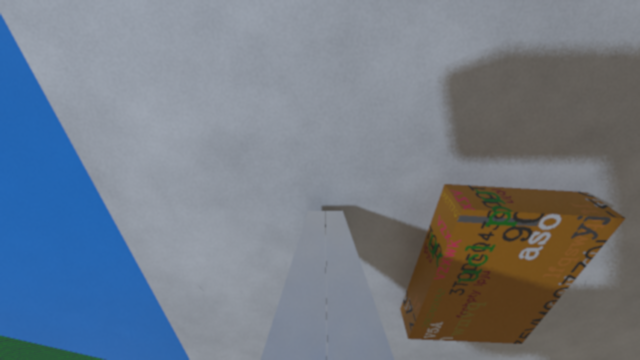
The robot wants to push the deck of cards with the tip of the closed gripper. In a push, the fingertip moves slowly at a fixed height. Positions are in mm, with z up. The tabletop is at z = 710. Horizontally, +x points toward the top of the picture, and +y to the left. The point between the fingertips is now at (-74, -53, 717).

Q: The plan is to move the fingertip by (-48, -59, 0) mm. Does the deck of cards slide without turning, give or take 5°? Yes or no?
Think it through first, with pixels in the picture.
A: The push goes from (325, 222) to (438, 295).
In the picture, it goes mostly right.
The center of mass is at (487, 273).
The push's line passes below the center of mass.
Pushing right, below the center of mass, turns it counterclockwise.
Answer: No
